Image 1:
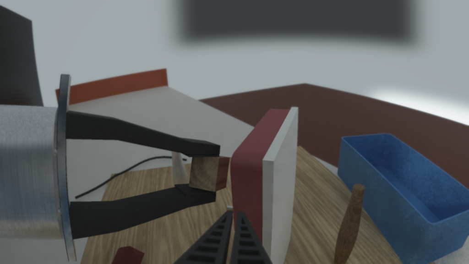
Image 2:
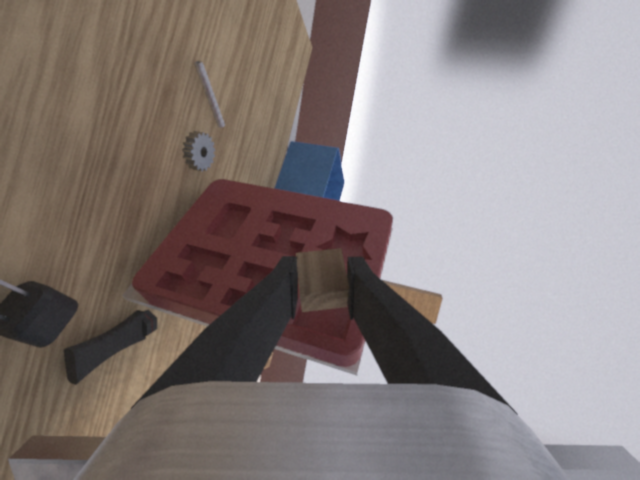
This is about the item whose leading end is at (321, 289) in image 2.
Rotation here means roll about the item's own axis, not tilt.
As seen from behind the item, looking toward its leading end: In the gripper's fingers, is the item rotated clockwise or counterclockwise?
counterclockwise
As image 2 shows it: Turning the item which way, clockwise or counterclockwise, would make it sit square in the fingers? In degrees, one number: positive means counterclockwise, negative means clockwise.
-7
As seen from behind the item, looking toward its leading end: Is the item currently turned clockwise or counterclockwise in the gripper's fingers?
counterclockwise
